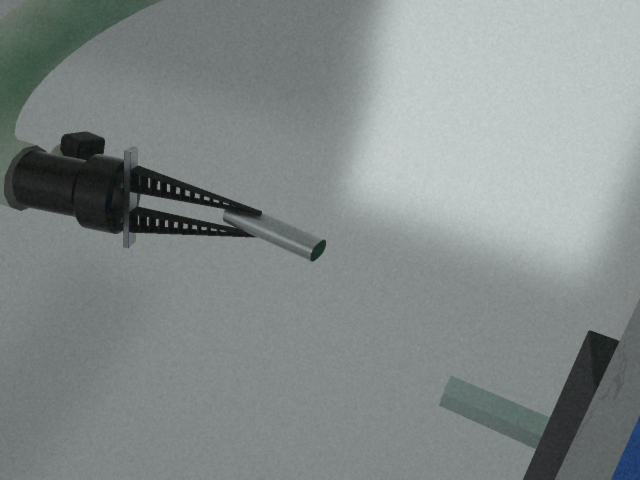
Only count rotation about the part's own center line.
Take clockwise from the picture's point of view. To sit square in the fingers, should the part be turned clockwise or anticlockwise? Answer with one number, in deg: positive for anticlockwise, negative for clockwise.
-10
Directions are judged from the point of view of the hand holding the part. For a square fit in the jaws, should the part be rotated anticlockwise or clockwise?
anticlockwise
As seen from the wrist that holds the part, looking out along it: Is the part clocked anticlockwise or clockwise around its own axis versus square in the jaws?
clockwise
